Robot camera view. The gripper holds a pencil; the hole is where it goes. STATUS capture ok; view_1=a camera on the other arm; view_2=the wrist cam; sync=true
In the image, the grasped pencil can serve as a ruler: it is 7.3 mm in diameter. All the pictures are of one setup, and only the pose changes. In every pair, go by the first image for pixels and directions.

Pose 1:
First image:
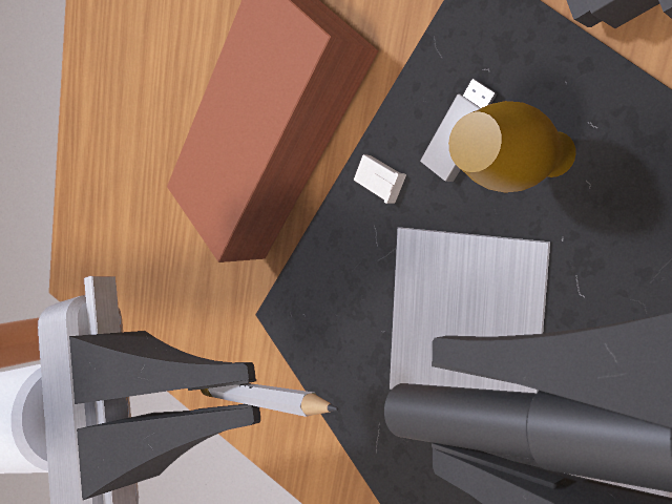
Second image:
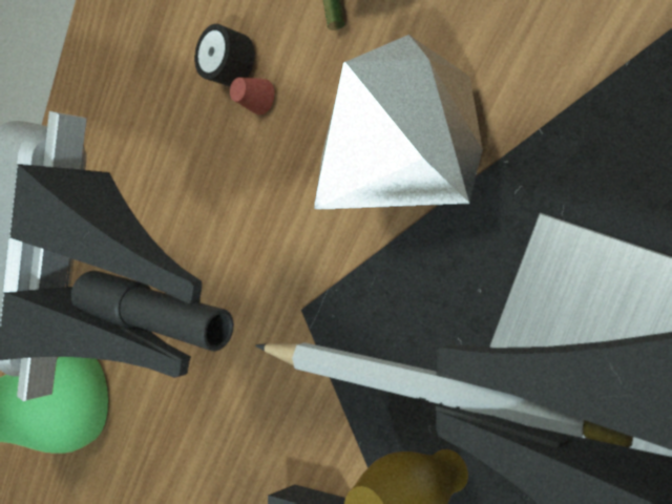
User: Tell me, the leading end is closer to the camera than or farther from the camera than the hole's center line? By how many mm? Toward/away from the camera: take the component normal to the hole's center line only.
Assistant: 4.4 mm closer

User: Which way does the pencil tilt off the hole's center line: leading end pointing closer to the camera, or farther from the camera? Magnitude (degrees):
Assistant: 6.9° closer
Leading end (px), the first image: (337, 409)
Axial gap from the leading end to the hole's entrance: 19.3 mm

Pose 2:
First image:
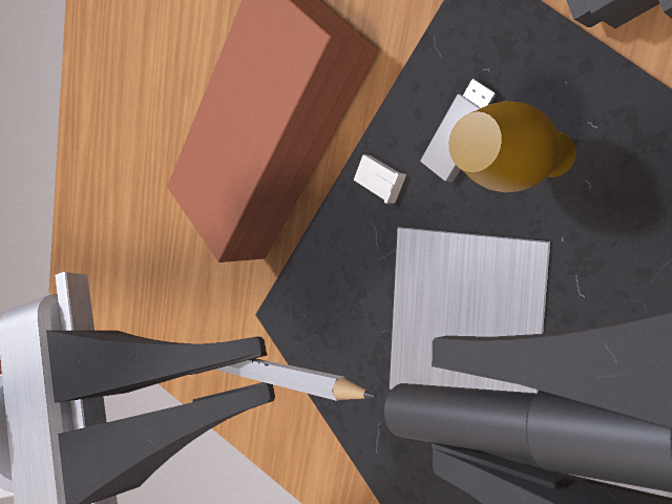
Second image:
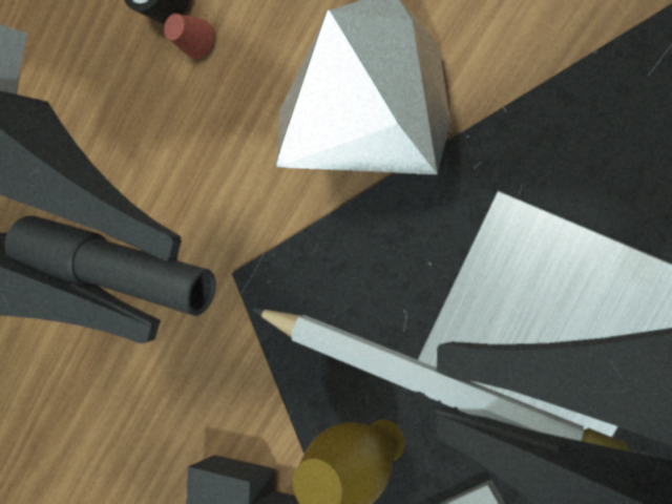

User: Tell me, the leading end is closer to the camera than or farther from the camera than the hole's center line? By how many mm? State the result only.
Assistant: 3.8 mm farther

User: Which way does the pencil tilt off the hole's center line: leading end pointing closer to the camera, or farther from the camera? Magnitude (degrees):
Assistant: 1.3° farther
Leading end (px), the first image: (375, 396)
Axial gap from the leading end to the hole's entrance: 13.7 mm

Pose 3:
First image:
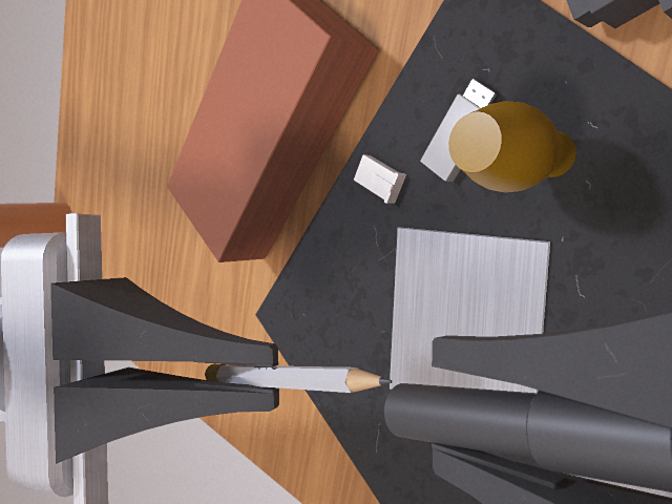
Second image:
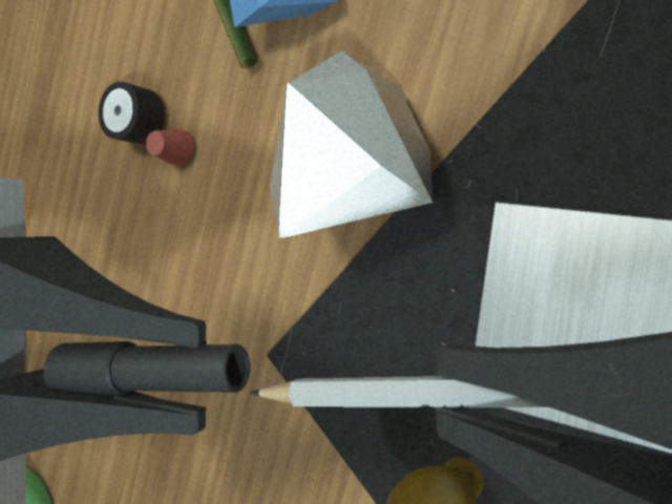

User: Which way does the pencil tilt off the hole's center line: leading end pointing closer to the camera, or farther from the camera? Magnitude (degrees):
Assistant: 0.4° closer
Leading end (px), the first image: (391, 381)
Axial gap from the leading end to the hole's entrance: 3.0 mm
